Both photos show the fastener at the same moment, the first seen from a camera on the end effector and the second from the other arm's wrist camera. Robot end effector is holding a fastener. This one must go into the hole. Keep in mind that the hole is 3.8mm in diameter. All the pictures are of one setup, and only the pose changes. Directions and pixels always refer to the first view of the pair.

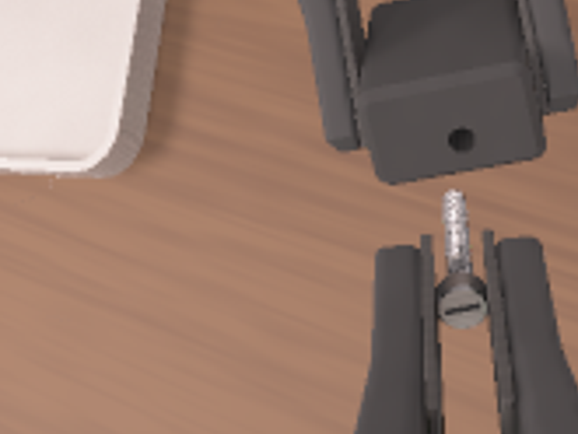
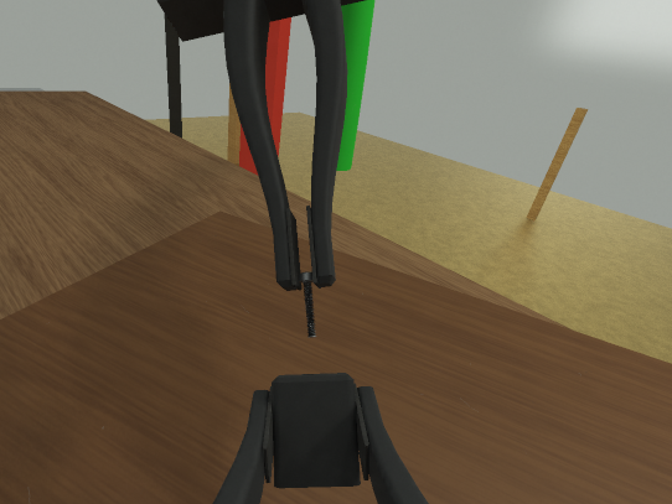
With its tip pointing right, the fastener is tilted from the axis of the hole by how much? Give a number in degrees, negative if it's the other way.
-2

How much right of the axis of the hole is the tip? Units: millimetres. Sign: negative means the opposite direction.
-1.2
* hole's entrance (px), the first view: (462, 140)

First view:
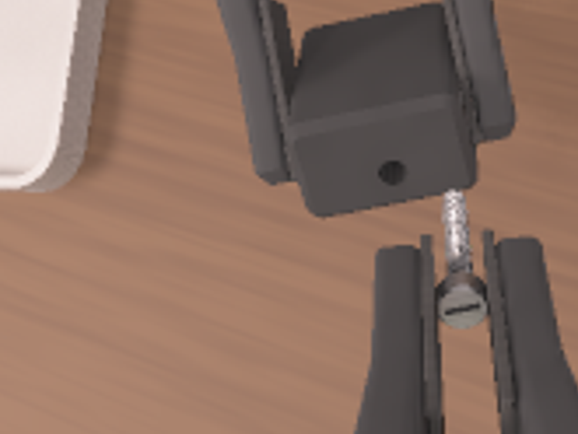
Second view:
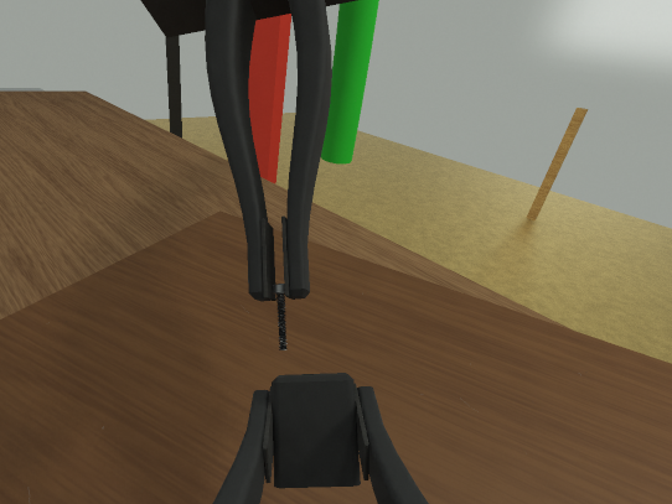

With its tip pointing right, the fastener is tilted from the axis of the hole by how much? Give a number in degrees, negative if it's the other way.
0

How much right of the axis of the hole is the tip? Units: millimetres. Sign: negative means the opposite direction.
7.8
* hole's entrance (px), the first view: (393, 173)

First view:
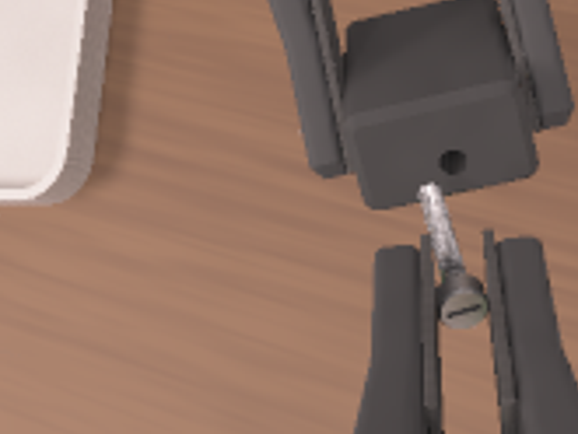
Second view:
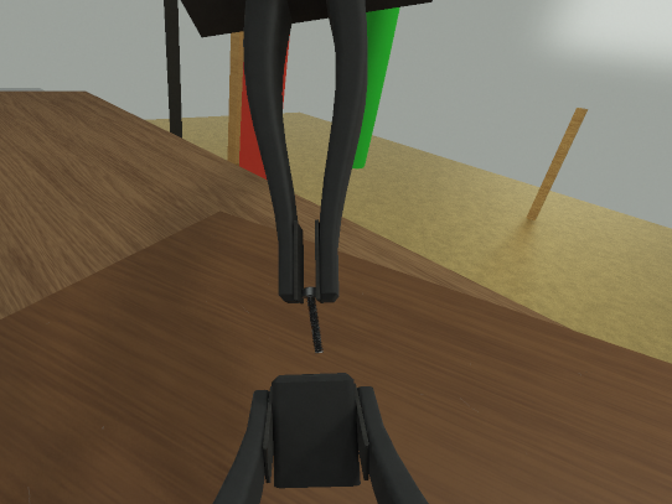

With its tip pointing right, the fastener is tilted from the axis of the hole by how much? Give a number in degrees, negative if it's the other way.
-6

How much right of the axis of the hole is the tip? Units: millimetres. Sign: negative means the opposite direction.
-3.5
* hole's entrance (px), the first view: (453, 162)

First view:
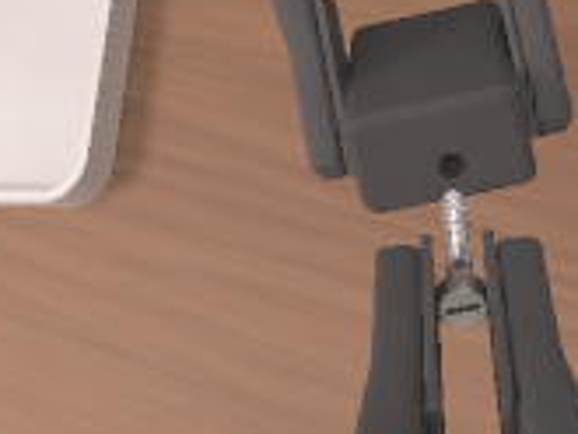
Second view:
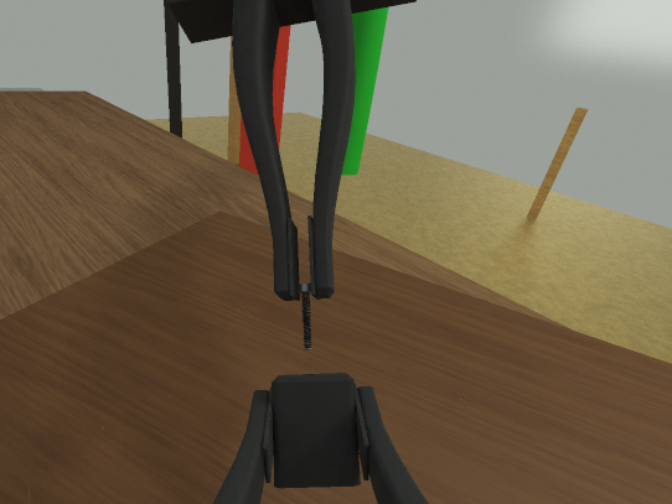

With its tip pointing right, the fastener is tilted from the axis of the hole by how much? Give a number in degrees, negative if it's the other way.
0

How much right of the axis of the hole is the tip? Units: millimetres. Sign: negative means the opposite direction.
0.0
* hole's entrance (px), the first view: (451, 166)

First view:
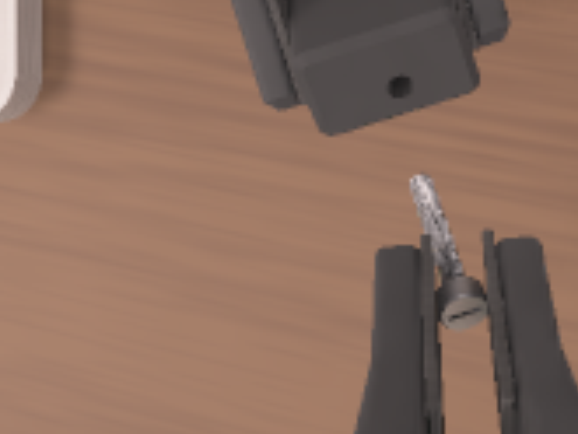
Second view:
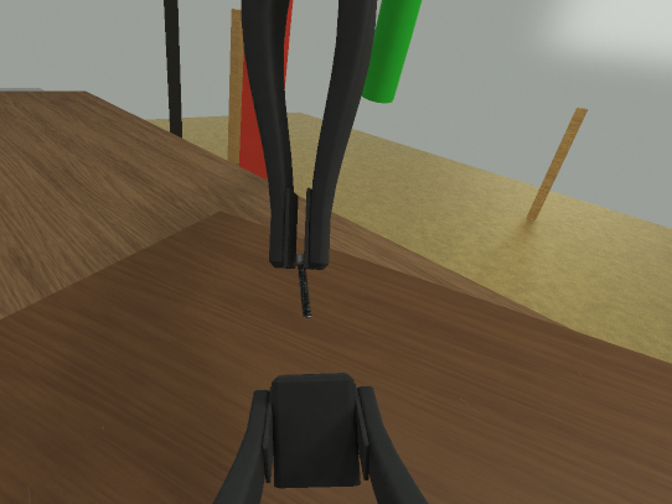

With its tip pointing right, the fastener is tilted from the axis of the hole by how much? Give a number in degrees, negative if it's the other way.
-4
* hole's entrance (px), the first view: (400, 87)
